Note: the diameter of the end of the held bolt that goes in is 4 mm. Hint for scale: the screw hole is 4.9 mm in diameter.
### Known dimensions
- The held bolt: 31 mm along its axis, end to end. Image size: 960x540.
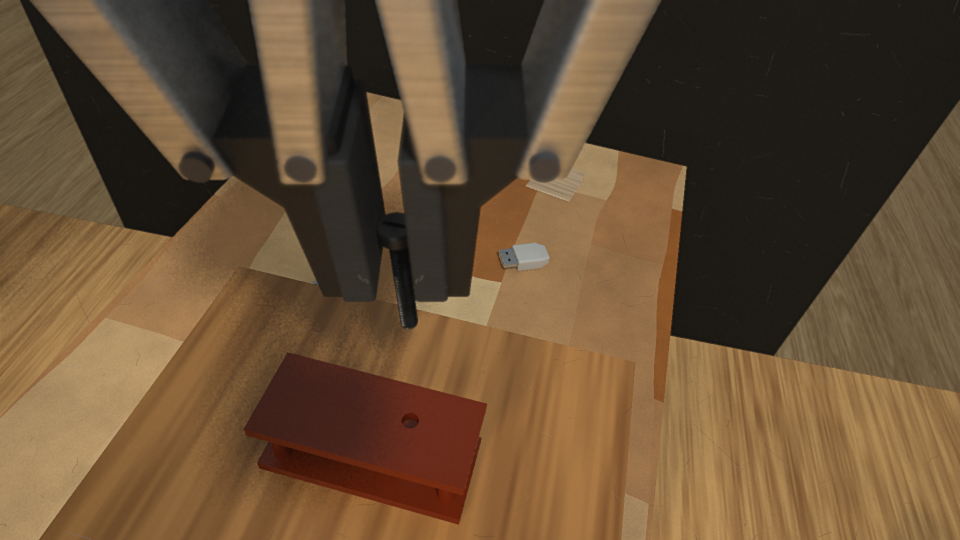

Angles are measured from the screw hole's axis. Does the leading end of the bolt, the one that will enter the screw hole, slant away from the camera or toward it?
away
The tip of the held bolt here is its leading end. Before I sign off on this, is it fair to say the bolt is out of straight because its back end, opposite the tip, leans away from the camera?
No
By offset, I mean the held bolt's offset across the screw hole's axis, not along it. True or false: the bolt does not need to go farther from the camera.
False
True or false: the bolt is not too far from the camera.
True
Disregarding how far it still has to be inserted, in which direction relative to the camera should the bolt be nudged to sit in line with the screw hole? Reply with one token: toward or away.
away
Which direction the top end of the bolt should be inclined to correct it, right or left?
It should be inclined to the right.
